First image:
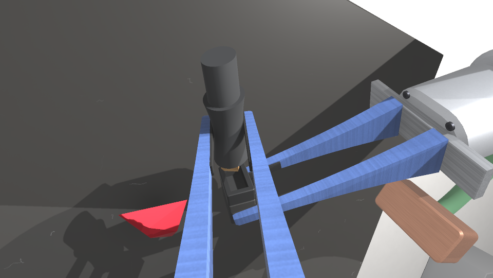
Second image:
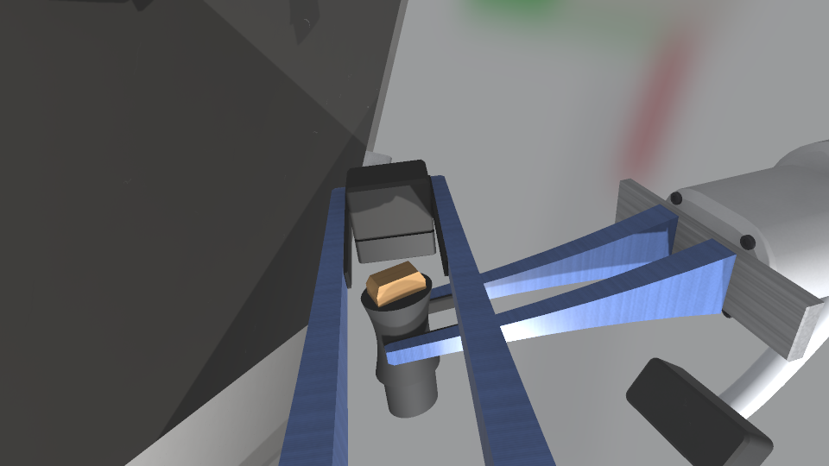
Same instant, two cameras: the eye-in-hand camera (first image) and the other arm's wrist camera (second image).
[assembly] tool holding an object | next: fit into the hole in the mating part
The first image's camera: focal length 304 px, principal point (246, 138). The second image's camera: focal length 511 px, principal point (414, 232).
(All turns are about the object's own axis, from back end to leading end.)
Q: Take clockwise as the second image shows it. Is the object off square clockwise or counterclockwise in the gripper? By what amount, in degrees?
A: counterclockwise, 12.7 deg

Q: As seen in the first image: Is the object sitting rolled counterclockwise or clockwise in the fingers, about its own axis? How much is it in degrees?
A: clockwise, 12.7 deg

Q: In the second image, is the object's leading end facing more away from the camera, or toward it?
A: toward

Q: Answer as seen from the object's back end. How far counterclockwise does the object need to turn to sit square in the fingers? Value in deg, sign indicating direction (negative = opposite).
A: 12.7
